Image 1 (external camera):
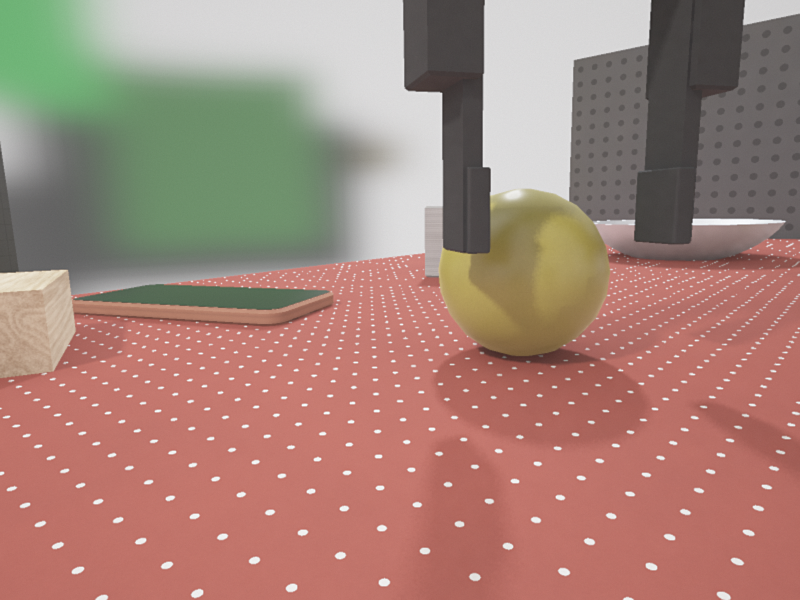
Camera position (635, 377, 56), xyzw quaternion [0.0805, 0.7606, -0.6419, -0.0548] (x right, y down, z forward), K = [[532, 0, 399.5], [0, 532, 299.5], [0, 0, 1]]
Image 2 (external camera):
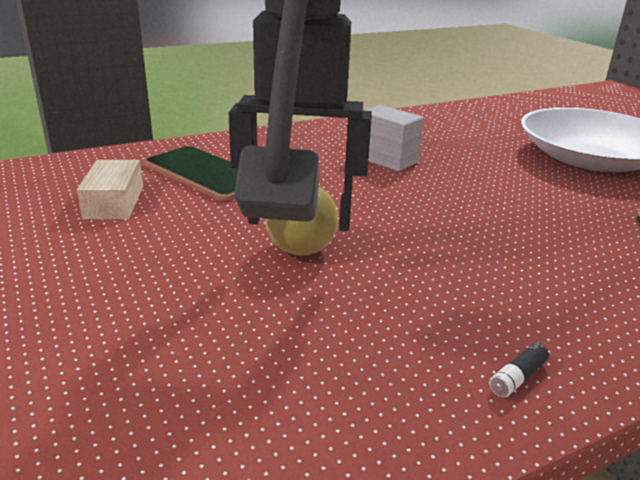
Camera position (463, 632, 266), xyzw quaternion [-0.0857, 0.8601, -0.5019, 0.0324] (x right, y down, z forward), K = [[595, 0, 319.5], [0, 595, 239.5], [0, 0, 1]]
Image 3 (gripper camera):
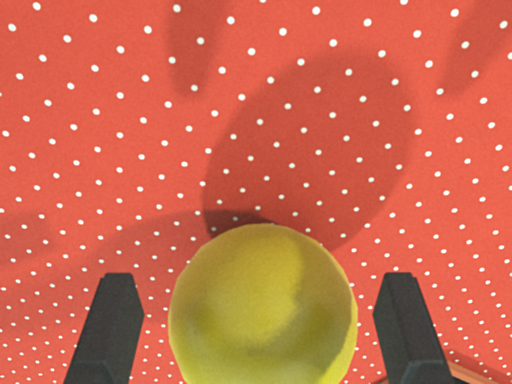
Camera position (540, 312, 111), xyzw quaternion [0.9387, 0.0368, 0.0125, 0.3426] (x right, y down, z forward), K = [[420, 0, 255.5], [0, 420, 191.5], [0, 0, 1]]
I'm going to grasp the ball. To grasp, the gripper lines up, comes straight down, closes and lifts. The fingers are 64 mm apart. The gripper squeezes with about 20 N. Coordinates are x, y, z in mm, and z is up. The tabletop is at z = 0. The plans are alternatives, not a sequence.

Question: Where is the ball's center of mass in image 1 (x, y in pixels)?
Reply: (521, 273)

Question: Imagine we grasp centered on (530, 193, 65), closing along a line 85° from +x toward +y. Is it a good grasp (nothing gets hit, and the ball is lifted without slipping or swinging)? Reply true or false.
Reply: false

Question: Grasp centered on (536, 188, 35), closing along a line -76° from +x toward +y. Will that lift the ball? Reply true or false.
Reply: true

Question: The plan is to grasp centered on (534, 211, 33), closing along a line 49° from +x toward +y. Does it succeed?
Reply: No.

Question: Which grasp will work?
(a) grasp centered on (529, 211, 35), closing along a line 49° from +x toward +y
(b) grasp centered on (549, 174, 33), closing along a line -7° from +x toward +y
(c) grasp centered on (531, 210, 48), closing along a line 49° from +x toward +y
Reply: (b)
